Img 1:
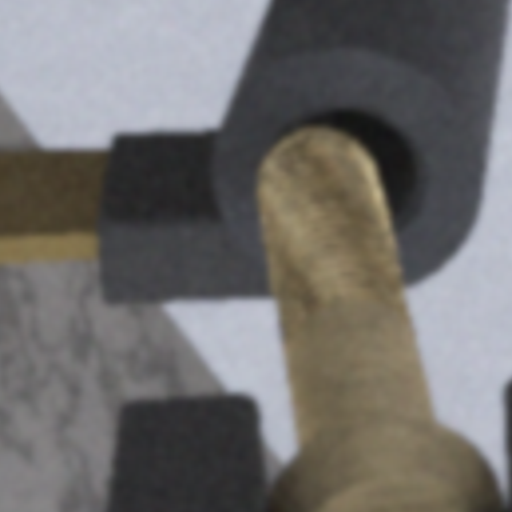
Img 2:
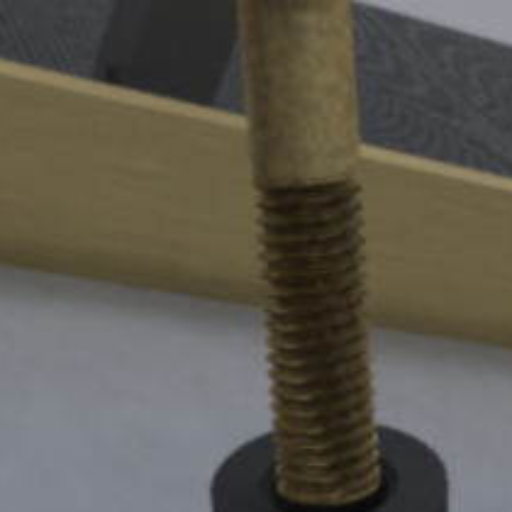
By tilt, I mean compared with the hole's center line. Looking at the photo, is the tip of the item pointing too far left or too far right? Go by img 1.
It's pointing too far left.

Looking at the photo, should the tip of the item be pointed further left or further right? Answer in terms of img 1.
It should be pointed further right.

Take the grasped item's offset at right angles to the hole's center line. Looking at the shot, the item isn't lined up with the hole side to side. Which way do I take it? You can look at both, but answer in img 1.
Right

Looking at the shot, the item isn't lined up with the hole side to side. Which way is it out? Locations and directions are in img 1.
Left

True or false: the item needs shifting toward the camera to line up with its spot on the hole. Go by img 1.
True

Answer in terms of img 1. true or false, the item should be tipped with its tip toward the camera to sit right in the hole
true

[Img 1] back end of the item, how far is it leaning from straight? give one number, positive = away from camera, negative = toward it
-3.9°

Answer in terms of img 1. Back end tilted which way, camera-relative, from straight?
Toward the camera.
